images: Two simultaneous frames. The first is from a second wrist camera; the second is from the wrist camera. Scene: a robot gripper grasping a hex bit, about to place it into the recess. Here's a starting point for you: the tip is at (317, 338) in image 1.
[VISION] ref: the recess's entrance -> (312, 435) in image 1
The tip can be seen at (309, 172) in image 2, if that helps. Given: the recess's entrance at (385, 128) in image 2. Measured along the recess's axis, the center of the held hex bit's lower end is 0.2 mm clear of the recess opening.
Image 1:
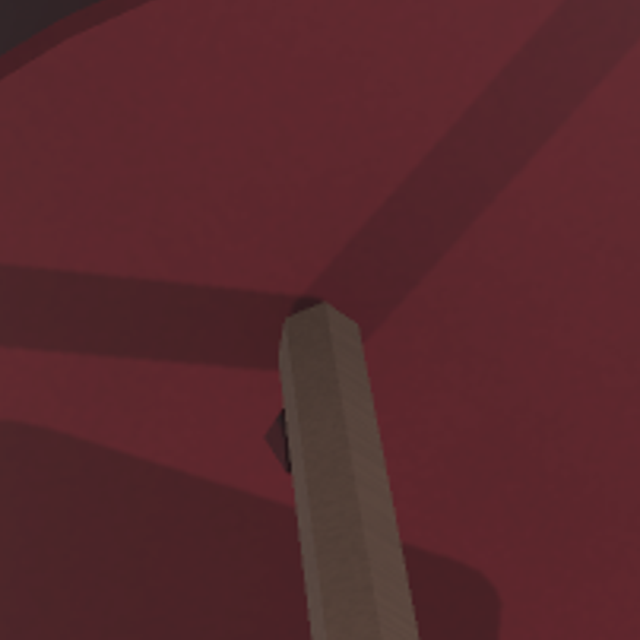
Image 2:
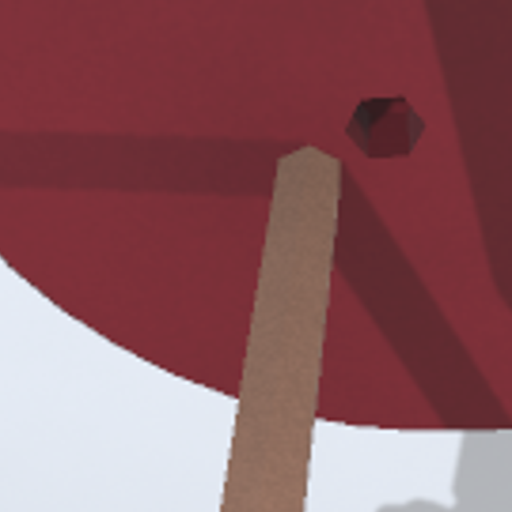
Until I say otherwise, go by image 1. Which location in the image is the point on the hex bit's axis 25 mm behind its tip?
(355, 576)
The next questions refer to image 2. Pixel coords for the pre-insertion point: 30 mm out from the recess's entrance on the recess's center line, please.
(381, 388)
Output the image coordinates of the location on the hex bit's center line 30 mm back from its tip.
(274, 431)
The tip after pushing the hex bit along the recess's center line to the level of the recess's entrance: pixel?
(310, 170)
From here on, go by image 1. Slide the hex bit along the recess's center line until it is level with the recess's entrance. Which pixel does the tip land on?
(317, 336)
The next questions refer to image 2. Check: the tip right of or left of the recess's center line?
Left
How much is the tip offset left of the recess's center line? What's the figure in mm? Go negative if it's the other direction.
+6
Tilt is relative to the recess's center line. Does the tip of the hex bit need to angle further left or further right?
Further left
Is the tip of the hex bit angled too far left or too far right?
Too far right
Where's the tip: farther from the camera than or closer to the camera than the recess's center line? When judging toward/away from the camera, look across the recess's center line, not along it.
Farther
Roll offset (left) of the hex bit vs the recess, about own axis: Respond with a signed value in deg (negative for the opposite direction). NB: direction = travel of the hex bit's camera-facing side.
+22
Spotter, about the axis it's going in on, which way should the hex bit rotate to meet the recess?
Clockwise
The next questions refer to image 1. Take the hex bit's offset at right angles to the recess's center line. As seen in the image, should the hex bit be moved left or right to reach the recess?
Left
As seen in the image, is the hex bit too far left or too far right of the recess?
Too far right
